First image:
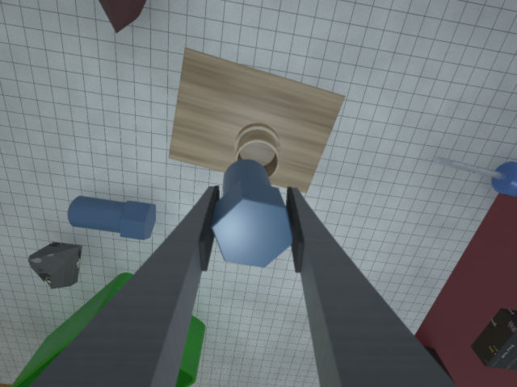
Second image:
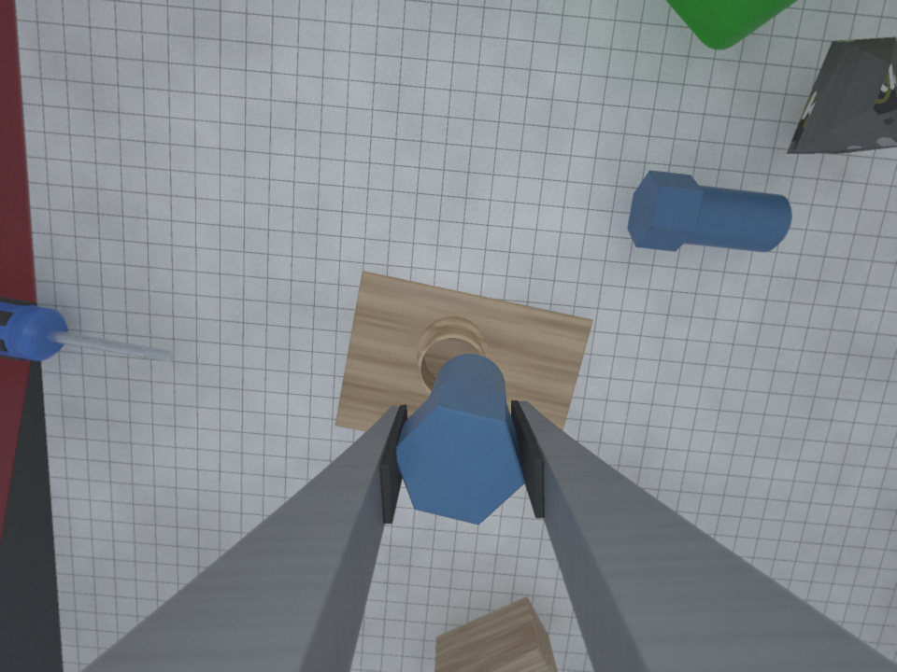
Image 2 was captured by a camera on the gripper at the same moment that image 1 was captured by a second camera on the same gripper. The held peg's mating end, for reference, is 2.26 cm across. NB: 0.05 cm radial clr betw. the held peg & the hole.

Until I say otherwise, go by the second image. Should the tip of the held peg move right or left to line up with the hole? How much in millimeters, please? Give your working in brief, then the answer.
Leading end at [470, 385], hole at [452, 368]
Gap along the axis ≈ 24.1 mm
Pushed straight in, it lands at [468, 366]
Its miss has a component of 15.5 px right
Scale that way ≈ 2.66 px/mm
Offset = 15.5 / 2.66 = 5.8 mm
Final answer: left, 5.8 mm
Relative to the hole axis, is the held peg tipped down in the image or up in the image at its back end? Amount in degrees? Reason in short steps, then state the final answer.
Leading end at [470, 385]
50 mm back along its center line: [459, 460]
If it were straight, that would be at [479, 450]
The difference has a component of 10.7 px down in the image
At about 4.18 px/mm, that's 10.7 / 4.18 = 2.6 mm
Its back end leans asin(2.6 / 50) = 3° that way, so its leading end points up in the image
Final answer: down, 3°
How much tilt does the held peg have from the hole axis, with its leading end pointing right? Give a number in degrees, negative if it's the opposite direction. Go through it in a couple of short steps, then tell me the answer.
Leading end at [470, 385]
50 mm back along its center line: [459, 460]
If it were straight, that would be at [479, 450]
The difference has a component of 19.6 px left
At about 4.48 px/mm, that's 19.6 / 4.48 = 4.4 mm
Its back end leans asin(4.4 / 50) = 5° that way, so its leading end points right
Final answer: 5
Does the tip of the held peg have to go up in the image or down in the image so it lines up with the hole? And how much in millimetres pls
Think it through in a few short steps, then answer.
Leading end at [470, 385], hole at [452, 368]
Gap along the axis ≈ 24.1 mm
Pushed straight in, it lands at [468, 366]
Its miss has a component of 2.0 px up in the image
Scale that way ≈ 2.58 px/mm
Offset = 2.0 / 2.58 = 0.8 mm
Final answer: down, 0.8 mm
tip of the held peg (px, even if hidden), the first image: [245, 179]
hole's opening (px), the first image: [257, 161]
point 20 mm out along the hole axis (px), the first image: [257, 175]
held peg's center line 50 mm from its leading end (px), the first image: [253, 230]
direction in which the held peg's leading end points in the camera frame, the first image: [-0.09, -0.41, 0.91]
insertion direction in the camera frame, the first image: [0.00, -0.45, 0.89]
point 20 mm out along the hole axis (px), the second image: [452, 384]
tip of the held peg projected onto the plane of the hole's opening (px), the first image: [247, 162]
